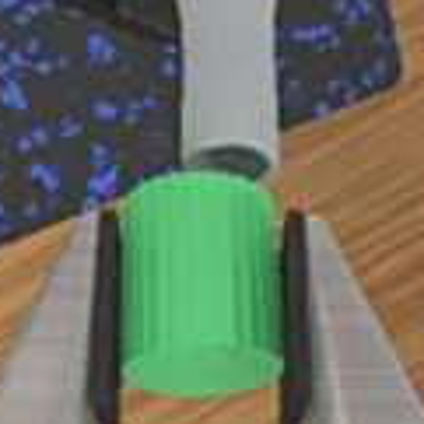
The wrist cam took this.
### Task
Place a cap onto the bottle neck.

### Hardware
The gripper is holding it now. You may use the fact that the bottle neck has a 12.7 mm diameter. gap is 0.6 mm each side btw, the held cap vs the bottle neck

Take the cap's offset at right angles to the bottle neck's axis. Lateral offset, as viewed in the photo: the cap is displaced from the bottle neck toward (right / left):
Left
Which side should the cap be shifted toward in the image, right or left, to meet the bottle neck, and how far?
Right, 4.5 mm
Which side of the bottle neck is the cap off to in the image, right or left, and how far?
Left, 4.5 mm
